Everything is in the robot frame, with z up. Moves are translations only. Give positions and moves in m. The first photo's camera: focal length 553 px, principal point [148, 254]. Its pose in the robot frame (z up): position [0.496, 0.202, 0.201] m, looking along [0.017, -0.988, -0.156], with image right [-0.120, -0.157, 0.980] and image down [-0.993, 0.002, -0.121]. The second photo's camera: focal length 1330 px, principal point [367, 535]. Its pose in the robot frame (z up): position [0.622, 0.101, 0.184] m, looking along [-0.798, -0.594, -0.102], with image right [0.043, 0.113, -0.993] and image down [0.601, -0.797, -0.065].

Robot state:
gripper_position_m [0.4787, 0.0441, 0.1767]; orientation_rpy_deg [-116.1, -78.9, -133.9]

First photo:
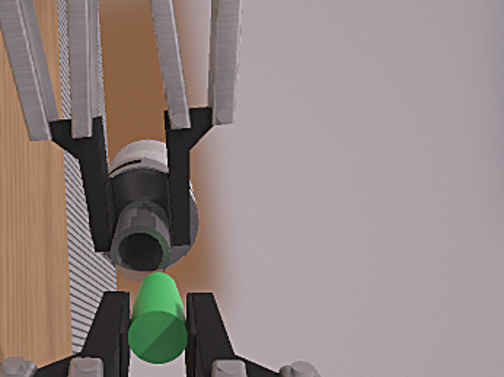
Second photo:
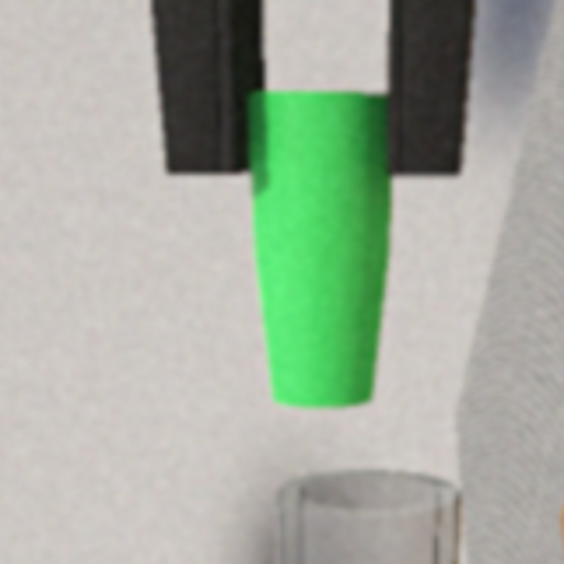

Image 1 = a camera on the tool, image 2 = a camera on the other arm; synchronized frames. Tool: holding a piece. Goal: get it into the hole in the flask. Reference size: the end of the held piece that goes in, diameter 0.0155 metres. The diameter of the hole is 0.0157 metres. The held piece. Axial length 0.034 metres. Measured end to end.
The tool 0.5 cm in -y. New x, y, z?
[0.4787, 0.0391, 0.1767]
